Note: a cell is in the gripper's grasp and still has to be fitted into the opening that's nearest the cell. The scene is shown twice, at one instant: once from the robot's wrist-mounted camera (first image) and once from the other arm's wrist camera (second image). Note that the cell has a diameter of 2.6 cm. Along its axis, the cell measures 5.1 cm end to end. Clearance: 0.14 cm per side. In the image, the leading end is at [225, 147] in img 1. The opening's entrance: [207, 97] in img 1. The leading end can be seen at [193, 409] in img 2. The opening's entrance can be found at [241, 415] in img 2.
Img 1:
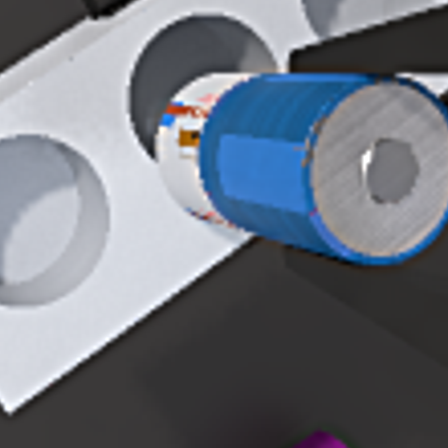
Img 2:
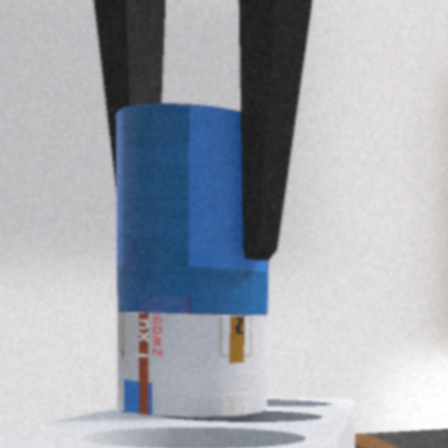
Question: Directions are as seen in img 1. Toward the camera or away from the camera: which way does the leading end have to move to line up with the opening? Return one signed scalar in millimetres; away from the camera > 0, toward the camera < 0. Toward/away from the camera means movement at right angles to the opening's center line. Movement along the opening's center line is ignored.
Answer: -4.6
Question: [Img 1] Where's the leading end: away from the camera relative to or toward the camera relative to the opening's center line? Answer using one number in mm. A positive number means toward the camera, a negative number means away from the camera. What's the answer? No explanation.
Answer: -4.6
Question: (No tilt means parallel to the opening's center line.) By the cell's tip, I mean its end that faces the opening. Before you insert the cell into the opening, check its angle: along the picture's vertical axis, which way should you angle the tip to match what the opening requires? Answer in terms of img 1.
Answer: Up
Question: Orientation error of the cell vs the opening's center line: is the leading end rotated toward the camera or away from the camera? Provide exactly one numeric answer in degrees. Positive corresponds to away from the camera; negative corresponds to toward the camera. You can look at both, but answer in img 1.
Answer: -2
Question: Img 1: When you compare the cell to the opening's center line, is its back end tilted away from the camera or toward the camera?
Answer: Away
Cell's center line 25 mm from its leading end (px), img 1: [296, 157]
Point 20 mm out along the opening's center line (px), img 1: [257, 104]
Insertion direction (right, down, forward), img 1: [-0.42, -0.04, 0.91]
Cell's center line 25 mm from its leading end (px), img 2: [194, 267]
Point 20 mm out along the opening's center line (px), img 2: [243, 301]
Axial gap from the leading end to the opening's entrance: 0.7 mm
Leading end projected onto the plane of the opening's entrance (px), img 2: [193, 413]
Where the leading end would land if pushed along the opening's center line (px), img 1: [223, 147]
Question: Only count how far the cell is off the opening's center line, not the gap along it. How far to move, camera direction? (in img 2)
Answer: 3.6 mm toward the camera.
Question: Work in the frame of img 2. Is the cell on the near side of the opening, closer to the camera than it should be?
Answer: No
